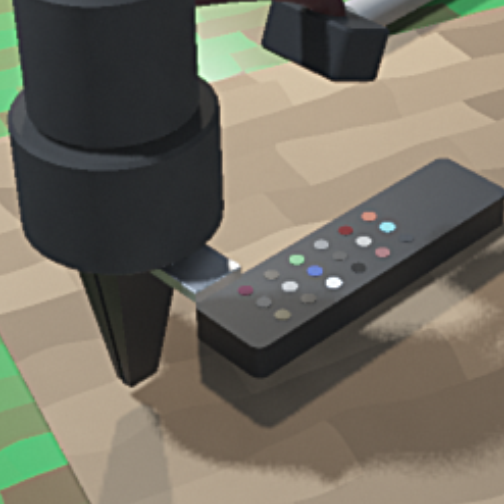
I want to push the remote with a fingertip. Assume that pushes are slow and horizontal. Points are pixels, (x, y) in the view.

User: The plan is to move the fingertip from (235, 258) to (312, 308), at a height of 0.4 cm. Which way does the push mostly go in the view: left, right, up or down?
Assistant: right

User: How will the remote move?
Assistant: It slides, and turns counterclockwise by about 20° (seen from above).
